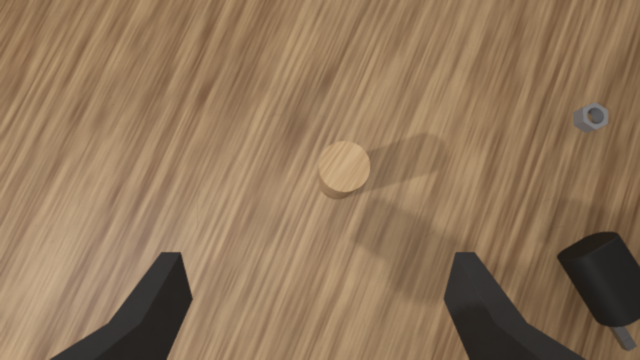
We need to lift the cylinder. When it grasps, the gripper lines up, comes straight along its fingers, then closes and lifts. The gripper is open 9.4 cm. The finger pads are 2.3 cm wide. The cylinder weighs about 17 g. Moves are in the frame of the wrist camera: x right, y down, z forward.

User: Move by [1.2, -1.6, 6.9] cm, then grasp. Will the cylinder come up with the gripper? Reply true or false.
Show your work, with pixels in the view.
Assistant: Open fingertips: [257, 212] and [421, 212]
Their height above the table: 2.4 cm
Way in: clear.
The fingers overlap it by 0.1 cm from their tips.
They meet a corner or a slope.
That's too steep for friction to hold.
Answer: false
